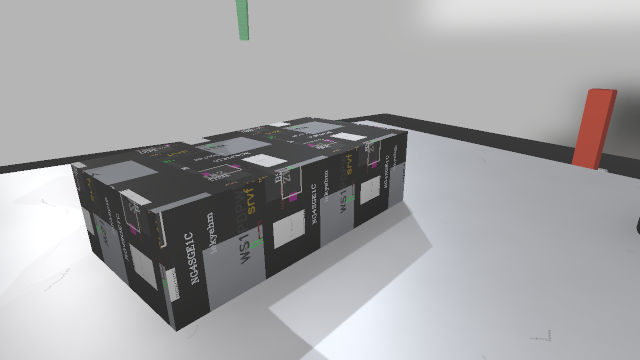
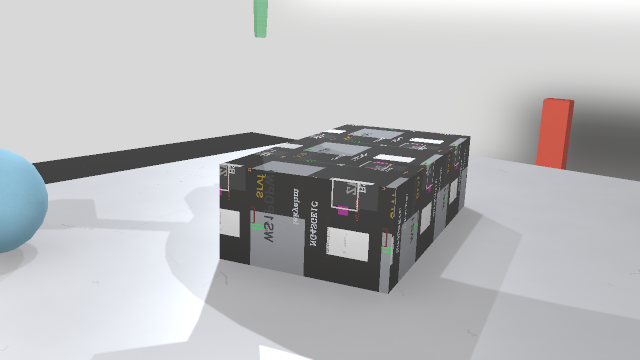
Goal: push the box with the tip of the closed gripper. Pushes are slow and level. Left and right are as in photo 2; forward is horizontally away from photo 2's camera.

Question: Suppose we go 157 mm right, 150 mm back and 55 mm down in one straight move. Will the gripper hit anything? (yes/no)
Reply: no
